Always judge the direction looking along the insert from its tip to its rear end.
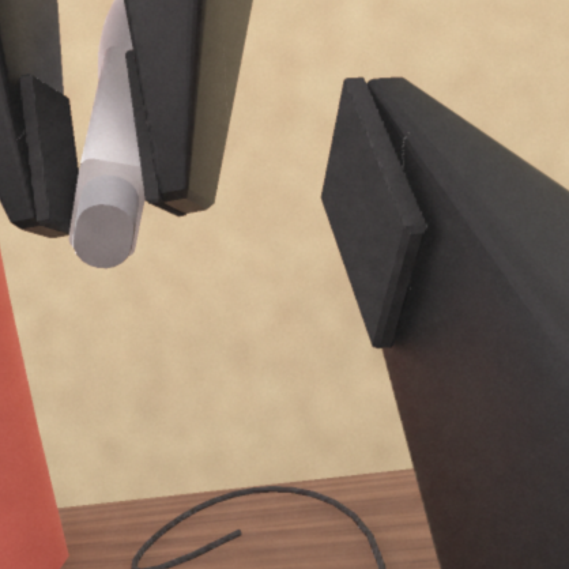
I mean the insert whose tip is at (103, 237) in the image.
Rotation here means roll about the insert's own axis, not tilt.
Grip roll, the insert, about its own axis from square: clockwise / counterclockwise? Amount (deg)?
clockwise, 26 degrees
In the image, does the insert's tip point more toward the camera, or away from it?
toward
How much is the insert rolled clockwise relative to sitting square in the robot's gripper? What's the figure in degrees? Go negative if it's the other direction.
26
